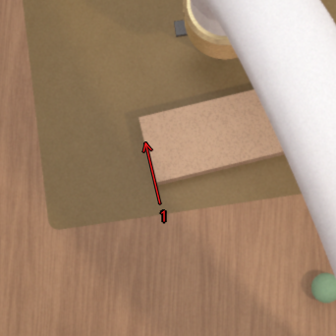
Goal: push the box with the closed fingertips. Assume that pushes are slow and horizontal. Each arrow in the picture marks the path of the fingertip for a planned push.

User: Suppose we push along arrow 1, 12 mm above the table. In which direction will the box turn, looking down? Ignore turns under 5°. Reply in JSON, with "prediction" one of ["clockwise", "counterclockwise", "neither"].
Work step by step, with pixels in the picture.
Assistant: The push goes from (159, 203) to (145, 143).
In the picture, it goes mostly up.
The center of mass is at (214, 135).
The push's line passes left of the center of mass.
Pushing up, left of the center of mass, turns it clockwise.
Answer: {"prediction": "clockwise"}
